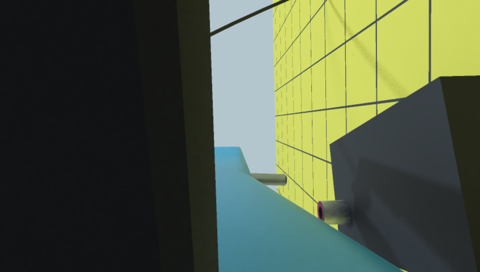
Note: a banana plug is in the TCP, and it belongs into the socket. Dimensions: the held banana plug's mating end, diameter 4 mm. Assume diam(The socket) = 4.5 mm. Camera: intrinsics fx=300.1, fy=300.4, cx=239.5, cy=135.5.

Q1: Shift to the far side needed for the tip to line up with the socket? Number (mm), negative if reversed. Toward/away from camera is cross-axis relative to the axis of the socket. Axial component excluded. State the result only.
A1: 5.1
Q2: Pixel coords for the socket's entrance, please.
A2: [320, 212]
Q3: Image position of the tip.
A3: [286, 179]
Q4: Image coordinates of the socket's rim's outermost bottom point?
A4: [321, 219]
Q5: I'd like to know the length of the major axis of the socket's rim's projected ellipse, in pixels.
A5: 13 px
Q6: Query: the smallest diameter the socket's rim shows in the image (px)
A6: 3 px
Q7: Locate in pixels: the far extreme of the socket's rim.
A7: [318, 212]
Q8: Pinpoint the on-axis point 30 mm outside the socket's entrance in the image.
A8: [236, 215]
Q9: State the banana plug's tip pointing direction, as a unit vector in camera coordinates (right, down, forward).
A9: [1.00, 0.03, 0.01]
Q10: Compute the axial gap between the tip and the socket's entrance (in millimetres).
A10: 12.3 mm
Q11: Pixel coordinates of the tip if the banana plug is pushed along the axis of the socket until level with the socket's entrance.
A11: [321, 178]
